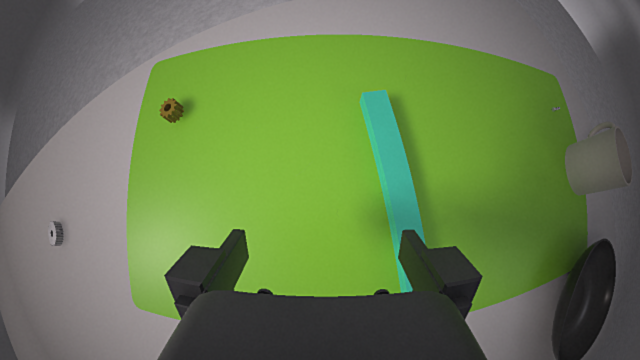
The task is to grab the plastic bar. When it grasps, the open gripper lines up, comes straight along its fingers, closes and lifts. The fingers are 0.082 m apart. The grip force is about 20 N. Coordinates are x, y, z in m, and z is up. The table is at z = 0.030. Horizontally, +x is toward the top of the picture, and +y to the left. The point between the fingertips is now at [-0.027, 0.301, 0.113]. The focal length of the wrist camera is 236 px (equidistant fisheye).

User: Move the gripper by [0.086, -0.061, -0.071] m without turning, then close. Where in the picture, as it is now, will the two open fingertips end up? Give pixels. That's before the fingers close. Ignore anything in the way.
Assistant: [345, 136] and [431, 138]

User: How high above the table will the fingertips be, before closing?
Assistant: 0.013 m

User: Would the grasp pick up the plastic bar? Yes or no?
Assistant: Yes
